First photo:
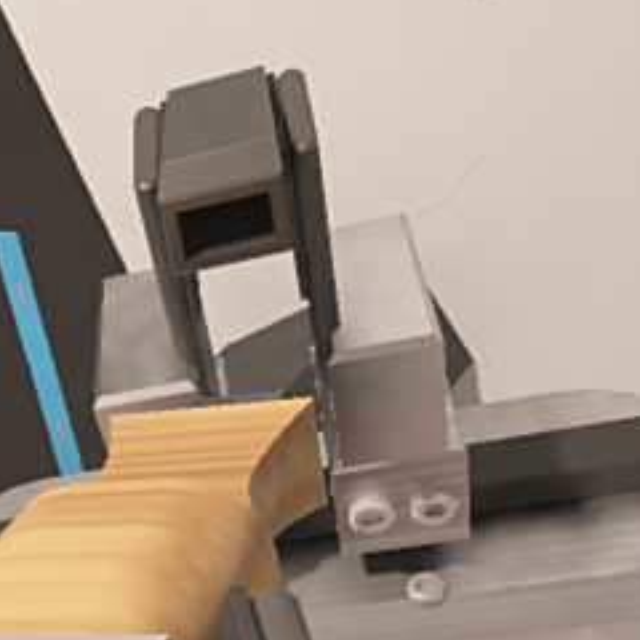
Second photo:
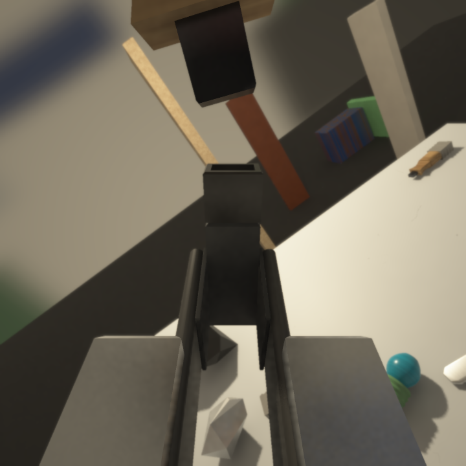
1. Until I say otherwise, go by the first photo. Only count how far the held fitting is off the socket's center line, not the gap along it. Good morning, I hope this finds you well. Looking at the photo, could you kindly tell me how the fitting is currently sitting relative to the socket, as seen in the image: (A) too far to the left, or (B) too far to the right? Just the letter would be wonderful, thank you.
B
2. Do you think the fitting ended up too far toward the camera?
No
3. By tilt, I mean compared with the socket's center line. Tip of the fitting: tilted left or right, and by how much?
Right by 15°
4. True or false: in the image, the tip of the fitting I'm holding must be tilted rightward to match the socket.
False
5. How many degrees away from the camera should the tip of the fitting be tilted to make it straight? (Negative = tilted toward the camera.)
-8°
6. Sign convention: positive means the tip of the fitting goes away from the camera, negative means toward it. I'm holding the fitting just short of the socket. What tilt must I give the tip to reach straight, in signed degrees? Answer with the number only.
-8
